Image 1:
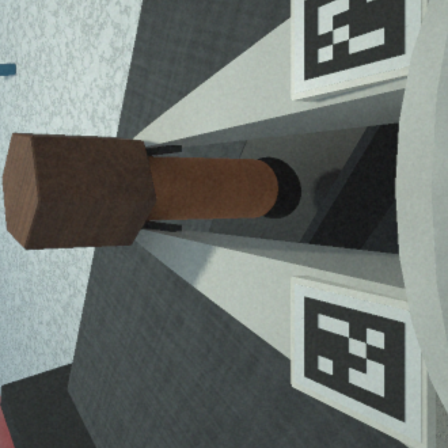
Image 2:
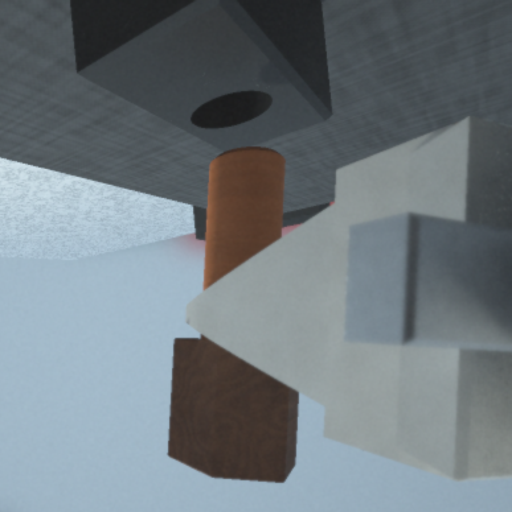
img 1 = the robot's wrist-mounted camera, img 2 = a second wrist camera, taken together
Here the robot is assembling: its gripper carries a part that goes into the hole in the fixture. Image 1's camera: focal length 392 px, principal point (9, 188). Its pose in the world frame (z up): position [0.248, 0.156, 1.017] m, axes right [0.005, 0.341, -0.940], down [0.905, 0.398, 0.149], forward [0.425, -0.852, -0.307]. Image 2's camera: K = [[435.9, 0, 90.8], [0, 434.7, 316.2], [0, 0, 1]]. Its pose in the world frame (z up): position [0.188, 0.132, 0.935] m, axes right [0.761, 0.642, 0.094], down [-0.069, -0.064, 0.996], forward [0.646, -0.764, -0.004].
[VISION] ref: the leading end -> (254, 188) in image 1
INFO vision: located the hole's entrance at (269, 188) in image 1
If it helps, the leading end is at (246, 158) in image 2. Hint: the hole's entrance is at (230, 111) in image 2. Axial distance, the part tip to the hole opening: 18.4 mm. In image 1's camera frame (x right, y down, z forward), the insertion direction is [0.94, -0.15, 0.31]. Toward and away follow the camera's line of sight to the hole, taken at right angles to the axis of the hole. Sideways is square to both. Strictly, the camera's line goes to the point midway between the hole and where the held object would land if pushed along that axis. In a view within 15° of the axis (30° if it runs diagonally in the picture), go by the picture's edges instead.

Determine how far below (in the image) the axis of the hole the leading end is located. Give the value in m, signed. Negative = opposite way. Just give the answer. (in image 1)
-0.001

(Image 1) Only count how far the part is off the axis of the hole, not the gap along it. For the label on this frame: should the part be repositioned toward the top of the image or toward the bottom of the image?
Bottom

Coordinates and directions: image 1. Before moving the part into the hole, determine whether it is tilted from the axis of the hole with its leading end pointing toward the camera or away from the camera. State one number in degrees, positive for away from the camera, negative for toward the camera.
0

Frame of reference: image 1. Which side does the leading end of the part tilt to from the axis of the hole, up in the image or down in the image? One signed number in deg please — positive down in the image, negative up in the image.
9

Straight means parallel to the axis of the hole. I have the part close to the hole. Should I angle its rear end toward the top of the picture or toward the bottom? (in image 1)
Bottom

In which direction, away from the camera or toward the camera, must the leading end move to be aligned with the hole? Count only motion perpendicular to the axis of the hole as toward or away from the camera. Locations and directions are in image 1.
Away
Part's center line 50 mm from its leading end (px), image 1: (131, 188)
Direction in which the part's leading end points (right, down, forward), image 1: [0.96, 0.00, 0.28]
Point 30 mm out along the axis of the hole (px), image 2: (239, 206)
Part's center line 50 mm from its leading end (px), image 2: (237, 329)
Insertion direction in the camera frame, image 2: [-0.09, -1.00, 0.00]
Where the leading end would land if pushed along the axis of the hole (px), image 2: (240, 96)
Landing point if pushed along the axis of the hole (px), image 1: (291, 181)

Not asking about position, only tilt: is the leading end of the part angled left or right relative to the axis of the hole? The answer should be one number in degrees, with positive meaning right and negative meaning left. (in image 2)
8

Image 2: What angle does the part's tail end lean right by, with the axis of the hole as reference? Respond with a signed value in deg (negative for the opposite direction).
-8
